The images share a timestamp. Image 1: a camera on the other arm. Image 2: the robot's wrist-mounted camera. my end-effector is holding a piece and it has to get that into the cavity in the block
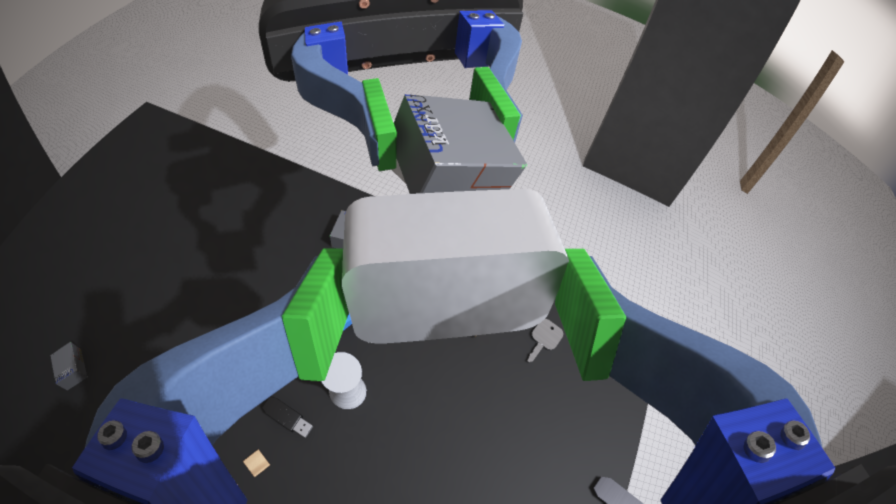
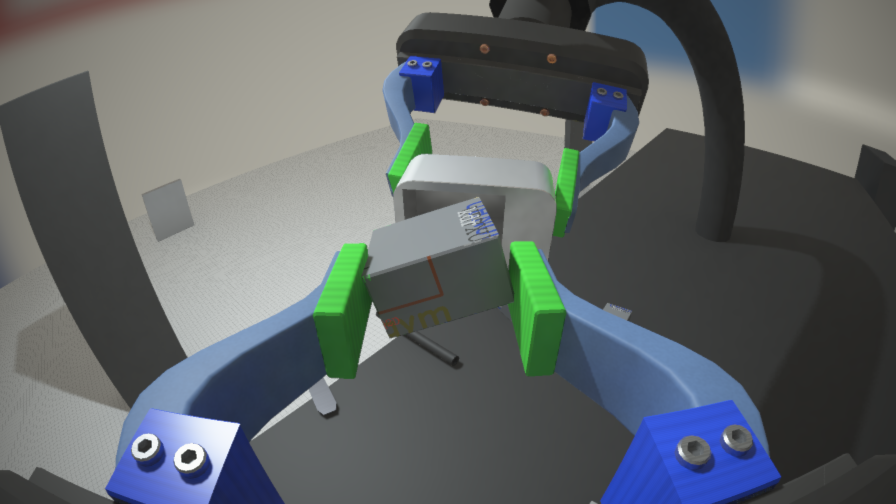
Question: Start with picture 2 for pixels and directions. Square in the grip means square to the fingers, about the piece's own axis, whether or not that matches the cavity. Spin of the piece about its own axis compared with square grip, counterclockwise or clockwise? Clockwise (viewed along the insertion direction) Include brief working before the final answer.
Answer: Across its leading end, its midline runs from (385, 255) to (484, 224)
Square in the fingers, that would run from (382, 241) to (486, 238)
So it's rolled about 17° counterclockwise
Answer: counterclockwise

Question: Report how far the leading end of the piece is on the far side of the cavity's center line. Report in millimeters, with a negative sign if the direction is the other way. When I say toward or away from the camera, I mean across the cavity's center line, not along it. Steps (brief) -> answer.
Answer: Picture 2: leading end at (434, 240), cavity at (453, 217)
Picture 1: leading end at (472, 185), cavity at (470, 226)
Let g be the gap along the axis, d the offset away from picture 2's camera, and s the offset to the right in picture 2
s ≈ -3.8 mm
In picture 2 it looks 8.5 mm out along the axis: 0.54 g + 0.84 d + 0.02 s = 8.5
In picture 1 it looks 12.6 mm out along the axis: 0.73 g - 0.68 d = 12.6
Solving: g = 16.7 mm, d = -0.6 mm
Answer: -0.6

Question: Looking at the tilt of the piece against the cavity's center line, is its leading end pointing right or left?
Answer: left

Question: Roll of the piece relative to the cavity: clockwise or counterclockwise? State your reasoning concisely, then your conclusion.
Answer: Across its leading end, its midline runs from (385, 255) to (484, 224)
Matched to the cavity, that would run from (382, 242) to (486, 238)
So it's rolled about 17° counterclockwise
Answer: counterclockwise

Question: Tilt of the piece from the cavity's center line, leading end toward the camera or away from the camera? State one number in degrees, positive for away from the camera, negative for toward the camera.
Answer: +16

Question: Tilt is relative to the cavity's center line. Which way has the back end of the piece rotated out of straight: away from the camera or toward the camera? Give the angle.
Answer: Toward the camera, 16°
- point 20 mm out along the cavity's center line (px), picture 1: (459, 182)
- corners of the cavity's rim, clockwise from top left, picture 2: (402, 188), (505, 195), (501, 245), (406, 237)
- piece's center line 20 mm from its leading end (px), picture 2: (438, 267)
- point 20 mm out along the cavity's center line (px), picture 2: (444, 251)
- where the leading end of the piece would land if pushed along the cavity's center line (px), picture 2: (443, 213)
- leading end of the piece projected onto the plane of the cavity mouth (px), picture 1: (482, 221)

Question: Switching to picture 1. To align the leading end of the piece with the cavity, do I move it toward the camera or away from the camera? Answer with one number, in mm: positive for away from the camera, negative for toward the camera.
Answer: +0.5

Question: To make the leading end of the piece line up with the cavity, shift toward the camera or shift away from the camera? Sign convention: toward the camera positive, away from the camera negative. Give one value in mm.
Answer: -0.5
